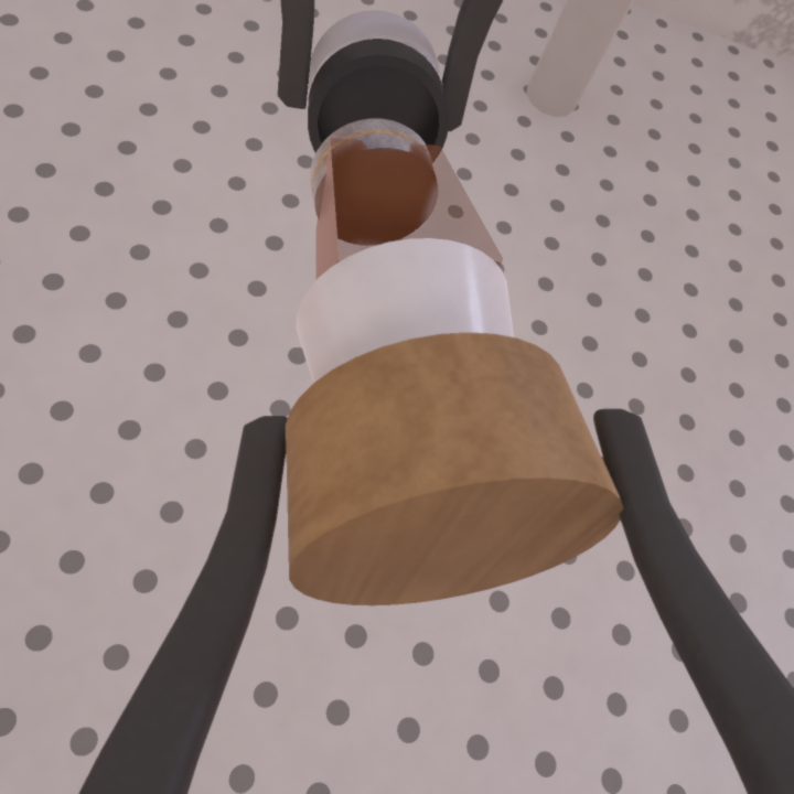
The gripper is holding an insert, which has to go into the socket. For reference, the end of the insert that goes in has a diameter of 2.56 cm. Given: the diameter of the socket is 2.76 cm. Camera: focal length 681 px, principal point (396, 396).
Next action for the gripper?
Swing the insert's rear end 6° to the left and 8° nearer to the camera, pivoting on its tip. Move the insert 3 mm to the right. Then push it straight in.
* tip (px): (370, 168)
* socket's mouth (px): (378, 127)
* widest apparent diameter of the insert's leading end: 115 px
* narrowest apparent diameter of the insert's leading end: 92 px
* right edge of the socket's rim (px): (439, 121)
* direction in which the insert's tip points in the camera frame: [-0.17, -0.84, 0.52]
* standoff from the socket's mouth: 17 mm
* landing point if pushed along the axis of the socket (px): (366, 127)
